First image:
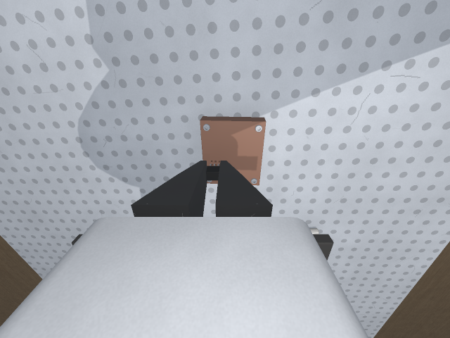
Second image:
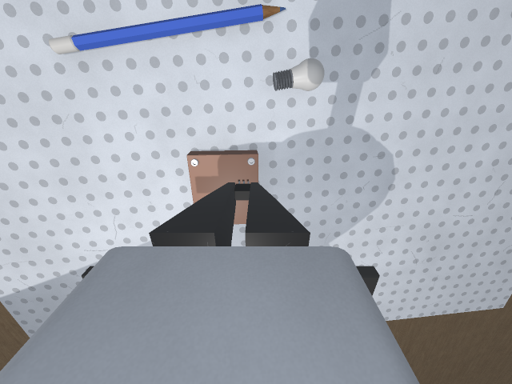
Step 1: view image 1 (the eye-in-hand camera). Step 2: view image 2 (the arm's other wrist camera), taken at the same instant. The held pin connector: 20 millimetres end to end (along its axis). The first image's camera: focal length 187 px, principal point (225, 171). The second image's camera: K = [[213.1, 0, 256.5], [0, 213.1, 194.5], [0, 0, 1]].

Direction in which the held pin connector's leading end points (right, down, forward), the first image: [0.00, -0.46, 0.89]
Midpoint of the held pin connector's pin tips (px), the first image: (214, 165)

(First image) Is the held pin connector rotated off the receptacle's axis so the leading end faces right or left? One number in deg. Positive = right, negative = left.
-3
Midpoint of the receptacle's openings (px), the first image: (215, 163)
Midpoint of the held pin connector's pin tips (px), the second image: (244, 183)
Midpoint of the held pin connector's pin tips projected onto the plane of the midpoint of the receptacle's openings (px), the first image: (215, 163)
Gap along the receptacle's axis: 4.1 mm
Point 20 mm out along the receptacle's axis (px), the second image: (243, 192)

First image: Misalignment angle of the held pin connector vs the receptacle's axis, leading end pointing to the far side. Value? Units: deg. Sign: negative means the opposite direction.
+4
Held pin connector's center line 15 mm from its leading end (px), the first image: (213, 173)
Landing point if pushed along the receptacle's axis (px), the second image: (244, 182)
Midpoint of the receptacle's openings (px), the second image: (243, 182)
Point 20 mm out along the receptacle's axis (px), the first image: (212, 174)

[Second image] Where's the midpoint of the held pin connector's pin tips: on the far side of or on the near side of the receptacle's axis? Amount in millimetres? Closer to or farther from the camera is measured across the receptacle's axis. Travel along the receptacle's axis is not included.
0.5 mm to the near side

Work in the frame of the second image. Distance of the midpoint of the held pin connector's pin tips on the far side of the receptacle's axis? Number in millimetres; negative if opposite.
-0.5
